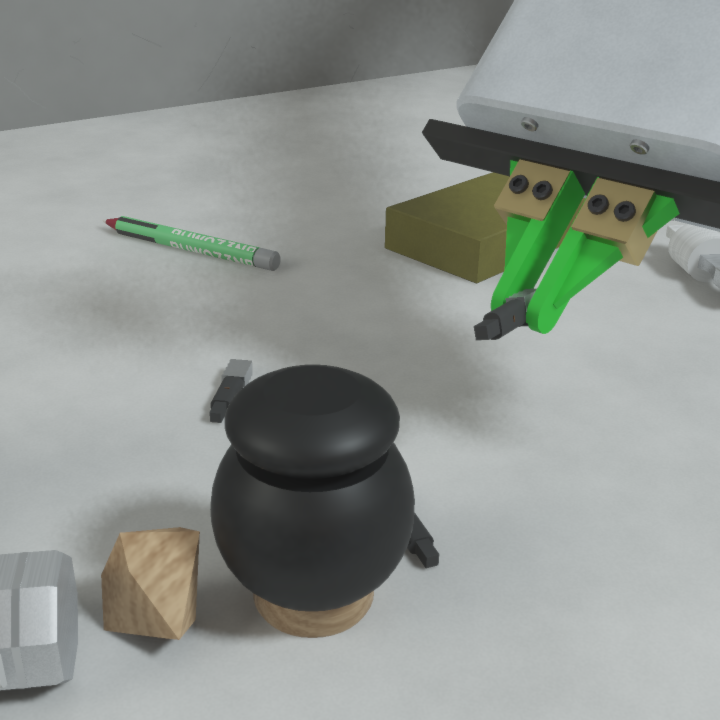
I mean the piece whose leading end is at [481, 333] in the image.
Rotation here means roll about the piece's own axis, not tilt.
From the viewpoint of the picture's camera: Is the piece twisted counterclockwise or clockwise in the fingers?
Counterclockwise
